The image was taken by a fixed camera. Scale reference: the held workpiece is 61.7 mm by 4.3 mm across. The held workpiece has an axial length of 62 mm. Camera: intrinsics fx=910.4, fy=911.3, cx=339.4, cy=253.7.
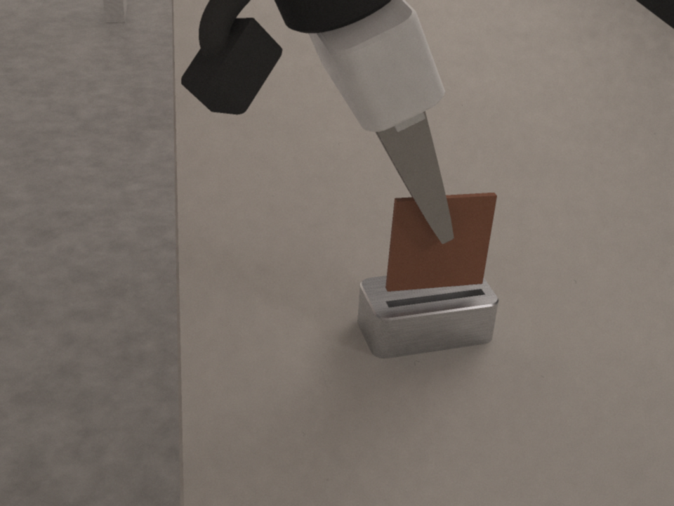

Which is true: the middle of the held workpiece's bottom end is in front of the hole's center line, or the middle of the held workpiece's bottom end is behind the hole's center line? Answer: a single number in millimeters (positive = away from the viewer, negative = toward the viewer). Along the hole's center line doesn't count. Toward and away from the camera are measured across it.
-0.9
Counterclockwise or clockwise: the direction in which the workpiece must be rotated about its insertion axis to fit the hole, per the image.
counterclockwise
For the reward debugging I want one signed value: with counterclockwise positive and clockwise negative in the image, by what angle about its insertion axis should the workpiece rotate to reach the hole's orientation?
2.4°
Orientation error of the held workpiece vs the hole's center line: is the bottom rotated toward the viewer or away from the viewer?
Toward
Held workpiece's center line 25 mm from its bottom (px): (439, 251)
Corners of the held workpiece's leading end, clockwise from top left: (385, 288), (480, 280), (482, 284), (387, 291)
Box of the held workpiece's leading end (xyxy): [385, 280, 482, 291]
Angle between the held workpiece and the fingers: 25.9°
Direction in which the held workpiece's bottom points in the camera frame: [-0.06, 0.86, 0.51]
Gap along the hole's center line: 9.4 mm
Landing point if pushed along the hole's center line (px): (432, 298)
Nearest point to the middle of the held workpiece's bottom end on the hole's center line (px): (437, 285)
